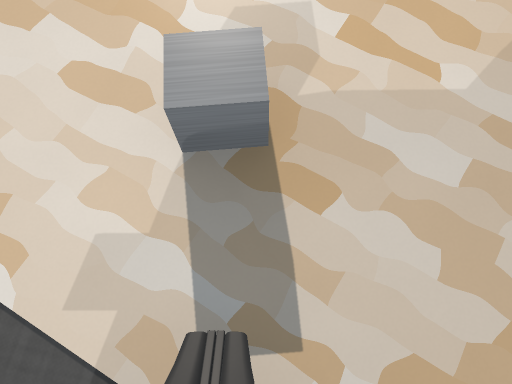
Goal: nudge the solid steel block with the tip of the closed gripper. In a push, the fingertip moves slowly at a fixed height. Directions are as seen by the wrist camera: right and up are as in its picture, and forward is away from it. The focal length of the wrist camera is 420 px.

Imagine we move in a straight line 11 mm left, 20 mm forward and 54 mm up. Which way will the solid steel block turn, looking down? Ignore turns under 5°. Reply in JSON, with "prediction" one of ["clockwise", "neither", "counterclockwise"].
{"prediction": "clockwise"}

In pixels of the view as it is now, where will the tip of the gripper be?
[183, 105]

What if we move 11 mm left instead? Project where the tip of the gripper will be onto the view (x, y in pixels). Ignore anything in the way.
[165, 343]

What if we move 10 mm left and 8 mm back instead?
[162, 356]

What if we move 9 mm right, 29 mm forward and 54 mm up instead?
[258, 110]
